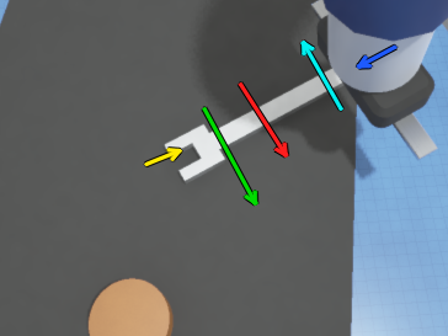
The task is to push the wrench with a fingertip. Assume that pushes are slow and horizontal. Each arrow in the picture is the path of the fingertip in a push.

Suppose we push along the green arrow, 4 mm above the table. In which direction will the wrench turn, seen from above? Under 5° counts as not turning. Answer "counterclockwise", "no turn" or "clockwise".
counterclockwise
